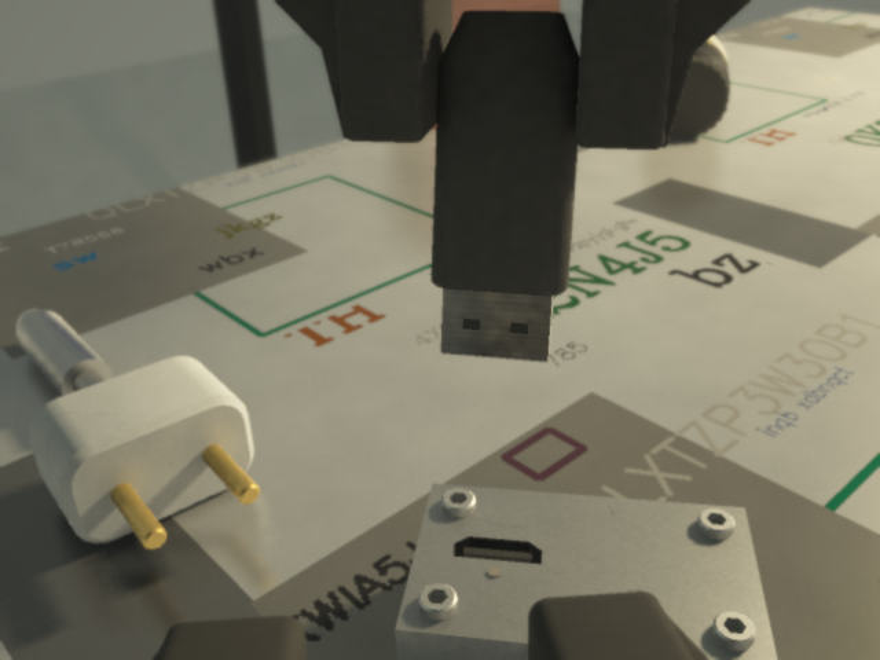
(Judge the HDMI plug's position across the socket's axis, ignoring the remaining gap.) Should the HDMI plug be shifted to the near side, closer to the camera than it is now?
No
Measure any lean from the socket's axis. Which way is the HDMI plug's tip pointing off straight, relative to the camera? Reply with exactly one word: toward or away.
toward
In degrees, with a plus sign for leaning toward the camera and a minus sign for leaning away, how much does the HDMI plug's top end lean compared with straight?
-17°
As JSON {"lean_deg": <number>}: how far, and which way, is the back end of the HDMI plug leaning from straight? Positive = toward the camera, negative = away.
{"lean_deg": -17}
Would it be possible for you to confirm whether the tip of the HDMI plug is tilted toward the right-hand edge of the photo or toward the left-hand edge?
It is tilted toward the left-hand edge.
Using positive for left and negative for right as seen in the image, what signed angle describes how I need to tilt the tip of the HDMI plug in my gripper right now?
-3°
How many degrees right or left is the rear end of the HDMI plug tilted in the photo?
3° right.
